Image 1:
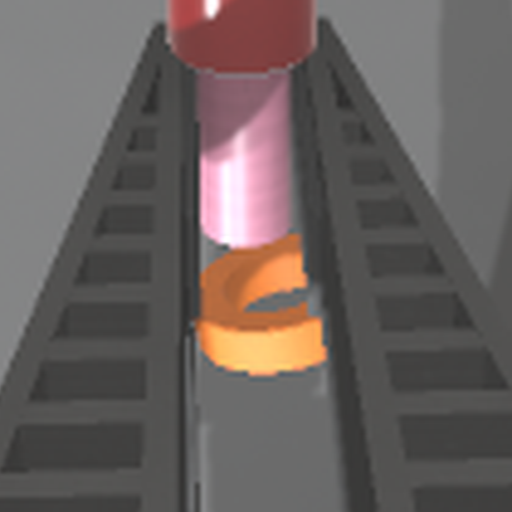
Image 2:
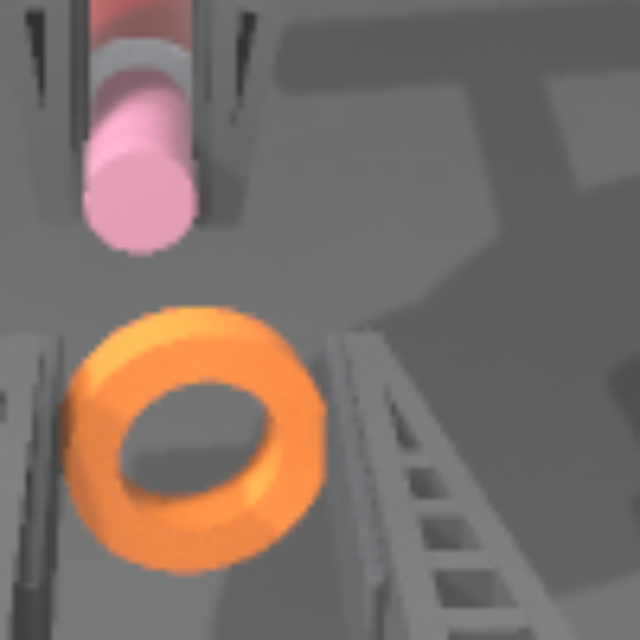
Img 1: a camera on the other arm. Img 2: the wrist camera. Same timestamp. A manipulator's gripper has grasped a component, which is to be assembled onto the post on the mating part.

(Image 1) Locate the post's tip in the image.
(245, 223)
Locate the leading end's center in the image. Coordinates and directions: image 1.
(277, 280)
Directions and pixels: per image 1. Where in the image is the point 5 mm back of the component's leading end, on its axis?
(284, 309)
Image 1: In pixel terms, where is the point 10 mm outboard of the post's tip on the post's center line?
(247, 288)
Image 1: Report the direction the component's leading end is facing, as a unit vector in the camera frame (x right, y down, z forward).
[-0.20, -0.91, -0.36]
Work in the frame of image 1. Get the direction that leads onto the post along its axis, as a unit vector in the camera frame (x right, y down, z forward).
[-0.02, -0.92, -0.40]
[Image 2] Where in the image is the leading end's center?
(186, 425)
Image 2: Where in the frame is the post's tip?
(140, 202)
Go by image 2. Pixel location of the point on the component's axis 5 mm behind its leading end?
(196, 448)
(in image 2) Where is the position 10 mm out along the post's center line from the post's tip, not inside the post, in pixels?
(140, 242)
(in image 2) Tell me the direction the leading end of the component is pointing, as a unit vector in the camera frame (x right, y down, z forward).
[-0.21, -0.43, 0.88]
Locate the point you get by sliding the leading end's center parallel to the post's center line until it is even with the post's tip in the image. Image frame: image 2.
(183, 338)
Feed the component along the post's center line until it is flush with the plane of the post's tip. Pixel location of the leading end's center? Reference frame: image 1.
(276, 164)
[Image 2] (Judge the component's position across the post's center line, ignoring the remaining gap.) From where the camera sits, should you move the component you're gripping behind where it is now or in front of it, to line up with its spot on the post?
In front
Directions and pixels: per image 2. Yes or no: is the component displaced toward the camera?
No
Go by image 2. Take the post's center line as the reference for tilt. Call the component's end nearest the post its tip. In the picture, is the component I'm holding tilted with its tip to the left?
Yes
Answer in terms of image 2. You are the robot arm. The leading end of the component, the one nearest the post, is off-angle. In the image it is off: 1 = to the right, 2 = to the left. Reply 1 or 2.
2
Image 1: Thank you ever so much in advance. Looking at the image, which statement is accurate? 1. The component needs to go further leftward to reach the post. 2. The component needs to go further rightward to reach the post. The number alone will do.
1
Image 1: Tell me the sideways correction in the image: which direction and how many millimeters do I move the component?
Left, 4.3 mm
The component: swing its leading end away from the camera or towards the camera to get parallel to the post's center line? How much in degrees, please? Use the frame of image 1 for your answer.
Towards, 2°
